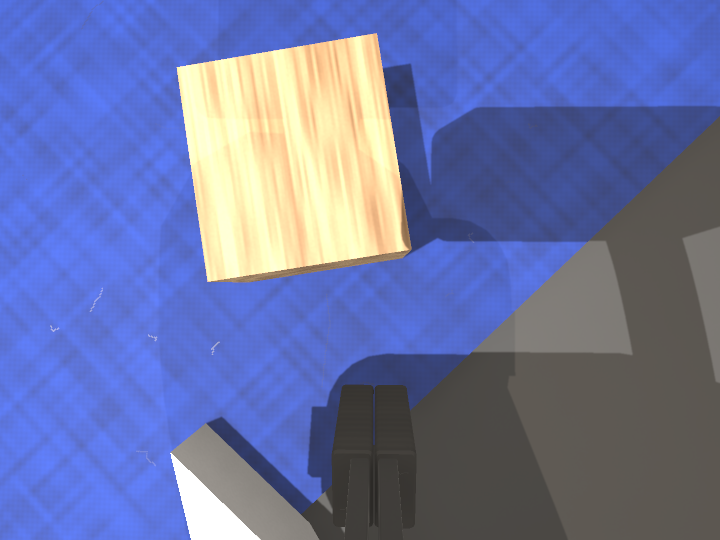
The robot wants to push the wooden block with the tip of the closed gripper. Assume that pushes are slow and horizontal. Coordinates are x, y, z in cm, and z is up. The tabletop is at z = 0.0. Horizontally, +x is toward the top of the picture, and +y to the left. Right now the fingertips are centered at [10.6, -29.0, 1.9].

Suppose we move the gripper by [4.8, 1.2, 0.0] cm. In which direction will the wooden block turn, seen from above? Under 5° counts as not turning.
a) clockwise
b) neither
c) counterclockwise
b
